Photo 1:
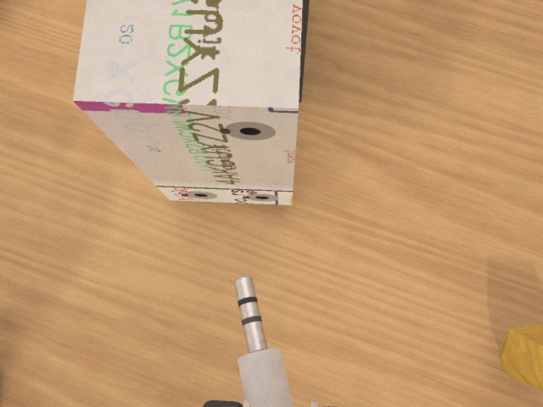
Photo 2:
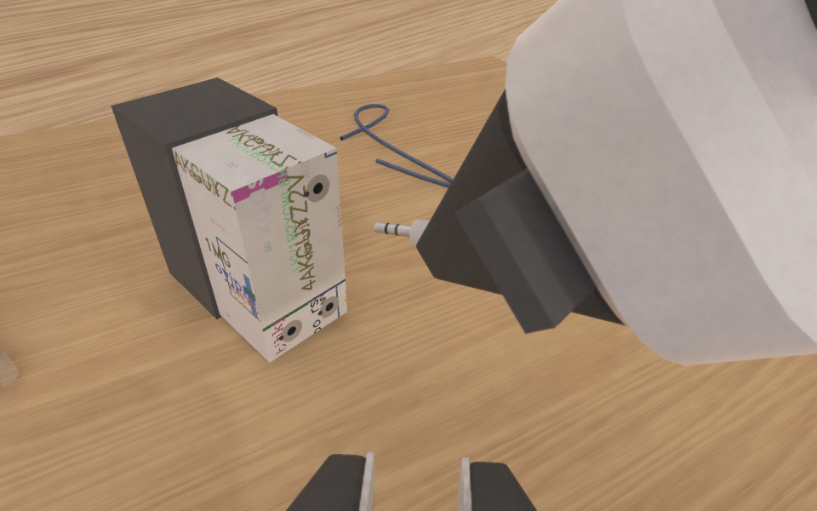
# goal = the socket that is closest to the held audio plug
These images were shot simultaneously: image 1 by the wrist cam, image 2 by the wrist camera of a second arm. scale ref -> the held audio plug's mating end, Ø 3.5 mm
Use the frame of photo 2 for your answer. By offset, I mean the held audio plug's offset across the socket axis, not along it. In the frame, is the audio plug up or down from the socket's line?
It's down from the line in the frame.

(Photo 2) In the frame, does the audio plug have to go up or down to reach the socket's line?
It has to go up in the frame.

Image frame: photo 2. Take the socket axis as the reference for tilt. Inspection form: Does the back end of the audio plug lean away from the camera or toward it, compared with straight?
The back end leans 2° away from the camera.

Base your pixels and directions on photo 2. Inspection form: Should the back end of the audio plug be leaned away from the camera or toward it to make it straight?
The back end should be leaned 2° toward the camera.

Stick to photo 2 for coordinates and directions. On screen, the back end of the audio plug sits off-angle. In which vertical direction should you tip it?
Down

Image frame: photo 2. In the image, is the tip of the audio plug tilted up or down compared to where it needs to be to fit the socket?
down

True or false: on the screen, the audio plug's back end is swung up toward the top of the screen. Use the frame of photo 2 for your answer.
True

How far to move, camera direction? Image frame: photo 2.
1.0 mm toward the camera.

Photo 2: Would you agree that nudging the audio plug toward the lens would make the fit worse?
No

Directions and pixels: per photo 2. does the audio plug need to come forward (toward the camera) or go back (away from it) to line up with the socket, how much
forward, 1.0 mm
